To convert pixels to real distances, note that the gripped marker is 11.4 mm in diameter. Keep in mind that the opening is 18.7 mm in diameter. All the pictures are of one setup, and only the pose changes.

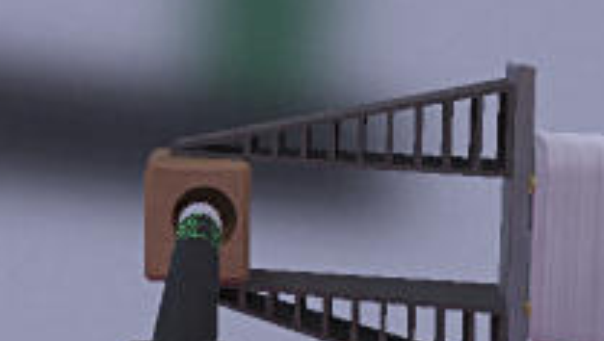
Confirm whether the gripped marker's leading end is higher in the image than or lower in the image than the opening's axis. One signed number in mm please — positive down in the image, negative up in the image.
-2.3

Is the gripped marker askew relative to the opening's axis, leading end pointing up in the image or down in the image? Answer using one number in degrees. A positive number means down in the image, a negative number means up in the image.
0

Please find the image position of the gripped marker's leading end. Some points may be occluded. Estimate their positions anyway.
x=200, y=223

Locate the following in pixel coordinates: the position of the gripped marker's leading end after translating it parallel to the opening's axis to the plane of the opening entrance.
x=201, y=210

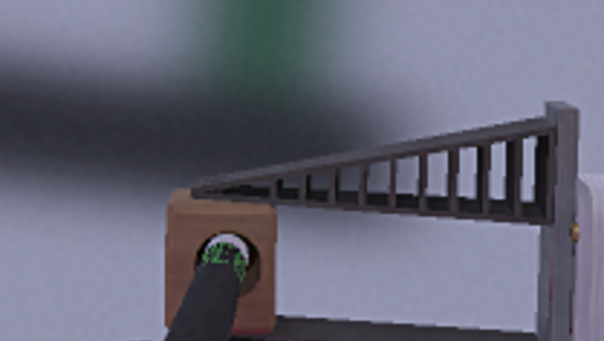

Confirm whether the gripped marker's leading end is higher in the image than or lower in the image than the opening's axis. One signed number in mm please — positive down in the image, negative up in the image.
-3.8

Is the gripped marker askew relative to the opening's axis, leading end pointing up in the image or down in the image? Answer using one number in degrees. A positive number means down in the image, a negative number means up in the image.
+4

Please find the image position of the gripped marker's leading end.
x=227, y=254

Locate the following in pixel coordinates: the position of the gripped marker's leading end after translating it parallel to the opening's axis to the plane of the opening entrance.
x=227, y=252

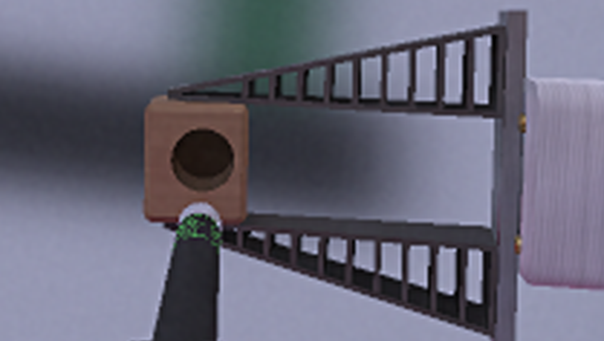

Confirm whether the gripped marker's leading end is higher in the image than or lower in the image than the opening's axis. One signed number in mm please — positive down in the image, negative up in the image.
+13.6

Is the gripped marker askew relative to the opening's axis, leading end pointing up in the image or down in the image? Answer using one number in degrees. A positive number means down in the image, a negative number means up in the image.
0

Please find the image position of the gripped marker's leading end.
x=200, y=223

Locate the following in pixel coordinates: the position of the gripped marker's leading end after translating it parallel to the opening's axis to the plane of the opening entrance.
x=202, y=206
